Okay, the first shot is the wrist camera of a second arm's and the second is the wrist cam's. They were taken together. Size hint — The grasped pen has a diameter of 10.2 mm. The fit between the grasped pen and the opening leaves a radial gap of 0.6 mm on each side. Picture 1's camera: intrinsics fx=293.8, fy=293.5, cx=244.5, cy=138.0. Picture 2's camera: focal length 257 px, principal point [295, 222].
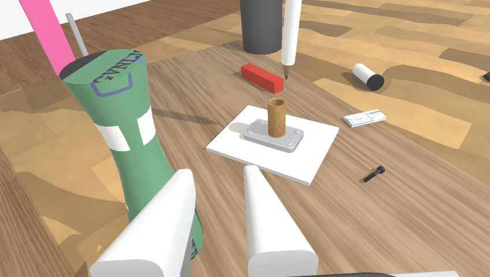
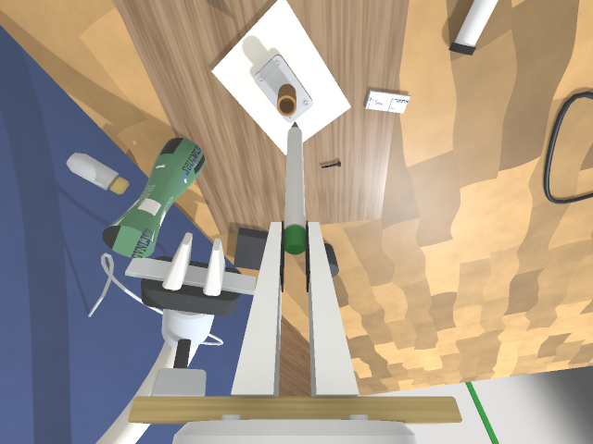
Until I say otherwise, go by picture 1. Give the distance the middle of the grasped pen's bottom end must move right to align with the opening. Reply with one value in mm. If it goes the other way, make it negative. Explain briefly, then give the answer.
Leading end at [286, 79], opening at [276, 101]
Gap along the axis ≈ 21.1 mm
Pushed straight in, it lands at [285, 102]
Its miss has a component of 9.0 px right
Scale that way ≈ 1.21 px/mm
Offset = 9.0 / 1.21 = 7.4 mm
Answer: -7.4
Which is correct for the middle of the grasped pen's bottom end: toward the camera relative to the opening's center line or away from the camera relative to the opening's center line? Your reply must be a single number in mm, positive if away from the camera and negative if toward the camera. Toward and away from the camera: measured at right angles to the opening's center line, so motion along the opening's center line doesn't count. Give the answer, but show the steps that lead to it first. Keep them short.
Picture 1: leading end at [286, 79], opening at [276, 101]
Picture 2: leading end at [295, 122], opening at [286, 106]
Let g be the gap along the axis, d the offset away from picture 1's camera, and s the offset to the right in picture 1
s ≈ 7.5 mm
In picture 1 it looks 17.5 mm out along the axis: 0.85 g + 0.52 d - 0.01 s = 17.5
In picture 2 it looks 10.1 mm out along the axis: 0.3 g - 0.87 d + 0.39 s = 10.1
Solving: g = 21.2 mm, d = -0.9 mm
Answer: -0.9
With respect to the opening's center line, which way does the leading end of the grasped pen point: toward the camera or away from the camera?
Away
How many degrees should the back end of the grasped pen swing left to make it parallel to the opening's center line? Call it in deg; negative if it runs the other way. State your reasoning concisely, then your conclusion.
Leading end at [286, 79]
50 mm back along its center line: [292, 16]
If it were straight, that would be at [287, 12]
The difference has a component of 4.5 px right
At about 1.5 px/mm, that's 4.5 / 1.5 = 3.0 mm
Its back end leans asin(3.0 / 50) = 3° that way, so its leading end points left
Answer: 3
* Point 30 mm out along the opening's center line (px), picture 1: [276, 68]
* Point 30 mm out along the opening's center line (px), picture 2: [286, 120]
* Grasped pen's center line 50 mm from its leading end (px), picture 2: [295, 165]
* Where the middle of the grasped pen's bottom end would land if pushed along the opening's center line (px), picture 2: [294, 111]
